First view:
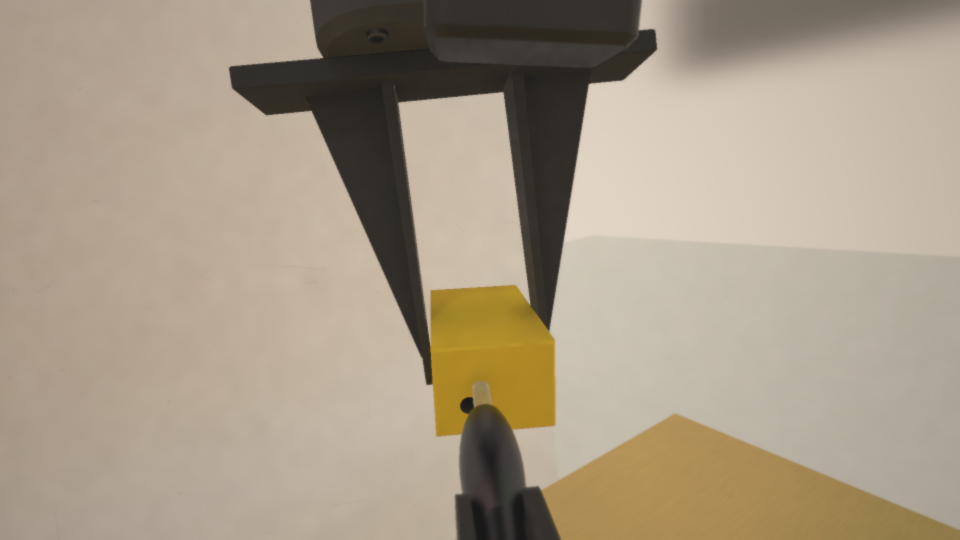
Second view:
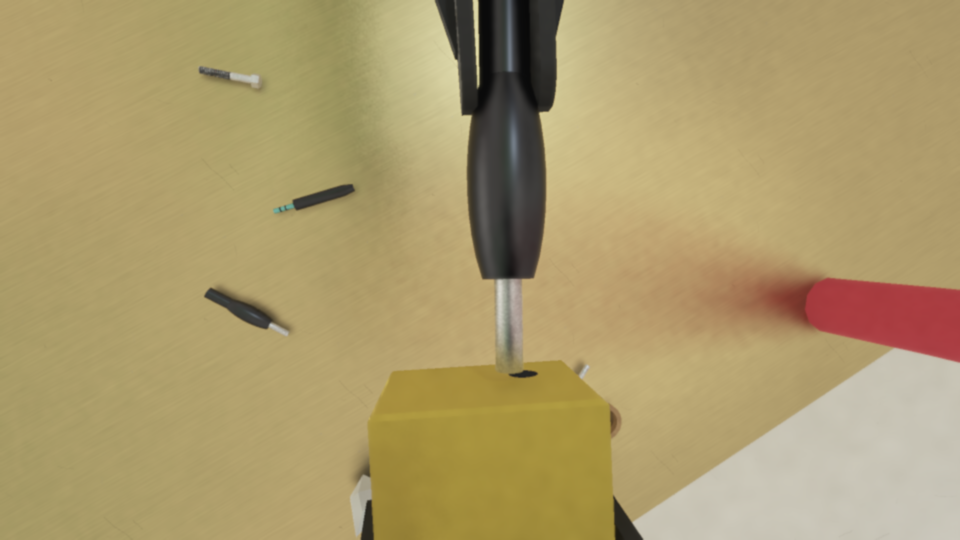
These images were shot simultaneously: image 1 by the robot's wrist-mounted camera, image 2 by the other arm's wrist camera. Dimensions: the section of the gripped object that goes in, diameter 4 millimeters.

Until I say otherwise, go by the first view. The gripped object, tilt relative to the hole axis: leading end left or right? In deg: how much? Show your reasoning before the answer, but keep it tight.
Leading end at (480, 388)
30 mm back along its center line: (492, 475)
If it were straight, that would be at (498, 467)
The difference has a component of 7.4 px left
At about 5.76 px/mm, that's 7.4 / 5.76 = 1.3 mm
Its rear end leans asin(1.3 / 30) = 2° that way, so its leading end points right
Final answer: Right, 2 degrees
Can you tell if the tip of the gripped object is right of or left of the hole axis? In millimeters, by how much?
Right, 3.4 mm
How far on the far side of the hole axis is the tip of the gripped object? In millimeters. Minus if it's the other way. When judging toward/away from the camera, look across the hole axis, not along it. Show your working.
The first view: leading end at (480, 388), hole at (469, 405)
The second view: leading end at (509, 370), hole at (523, 373)
Let g be the gap along the axis, d the offset away from the first view's camera, and s the offset to the right in the first view
s ≈ 3.4 mm
In the first view it looks -3.4 mm out along the axis: 0.48 g + 0.88 d - 0.03 s = -3.4
In the second view it looks 0.5 mm out along the axis: 0.97 g + 0.25 d - 0.07 s = 0.5
Solving: g = 2.0 mm, d = -4.8 mm
Final answer: -4.8
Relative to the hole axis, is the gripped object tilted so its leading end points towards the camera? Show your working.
If it were straight, the gripped object would be seen about 27° from end-on
It's seen about 30° from end-on
Its rear end leans 30 - 27 = 3° away from the camera, so its leading end points towards the camera
Final answer: Yes
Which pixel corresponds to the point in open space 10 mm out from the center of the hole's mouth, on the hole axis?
(472, 427)
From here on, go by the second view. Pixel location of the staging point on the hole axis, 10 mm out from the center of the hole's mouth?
(520, 309)
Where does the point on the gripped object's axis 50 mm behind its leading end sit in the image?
(503, 23)
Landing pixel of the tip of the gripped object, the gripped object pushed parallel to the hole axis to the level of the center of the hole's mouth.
(510, 384)
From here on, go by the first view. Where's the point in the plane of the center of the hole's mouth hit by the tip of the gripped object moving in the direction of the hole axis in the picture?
(479, 384)
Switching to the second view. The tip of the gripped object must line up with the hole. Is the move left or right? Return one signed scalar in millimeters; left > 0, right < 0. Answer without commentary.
-2.0
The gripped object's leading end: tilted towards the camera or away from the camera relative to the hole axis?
Towards
